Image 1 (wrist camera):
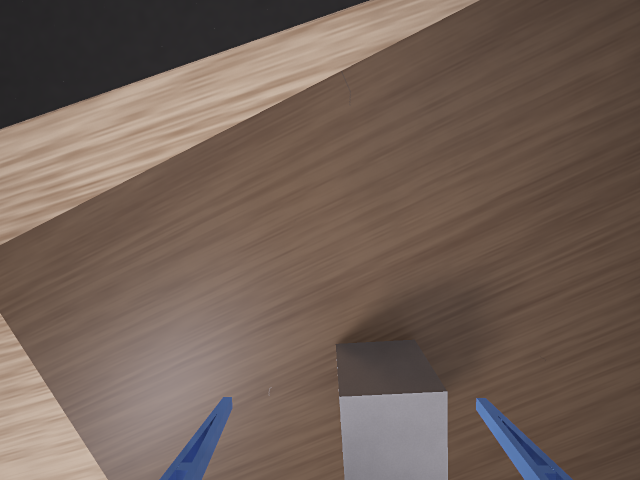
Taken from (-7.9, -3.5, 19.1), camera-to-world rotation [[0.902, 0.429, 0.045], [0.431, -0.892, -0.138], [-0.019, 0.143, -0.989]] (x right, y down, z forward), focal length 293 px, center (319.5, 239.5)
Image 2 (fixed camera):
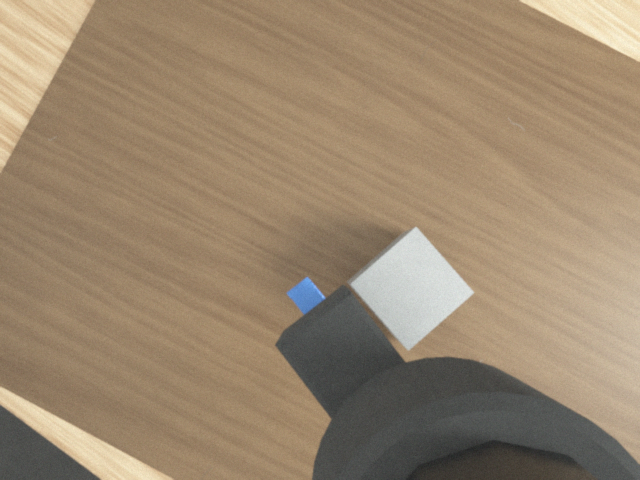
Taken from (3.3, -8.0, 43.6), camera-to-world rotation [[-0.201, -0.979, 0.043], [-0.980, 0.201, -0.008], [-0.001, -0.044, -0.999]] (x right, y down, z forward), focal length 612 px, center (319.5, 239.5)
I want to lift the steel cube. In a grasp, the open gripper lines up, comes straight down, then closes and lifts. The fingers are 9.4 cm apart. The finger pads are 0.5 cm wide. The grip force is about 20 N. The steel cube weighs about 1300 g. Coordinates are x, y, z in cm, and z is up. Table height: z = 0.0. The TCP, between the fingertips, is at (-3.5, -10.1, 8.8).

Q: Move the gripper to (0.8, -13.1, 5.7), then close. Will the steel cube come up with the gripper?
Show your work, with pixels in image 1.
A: Open fingertips: (305, 442) and (489, 443)
Their height above the table: 5.7 cm
Way in: clear.
Between the pads: nothing. They close 0.2 cm short of it.
Answer: No
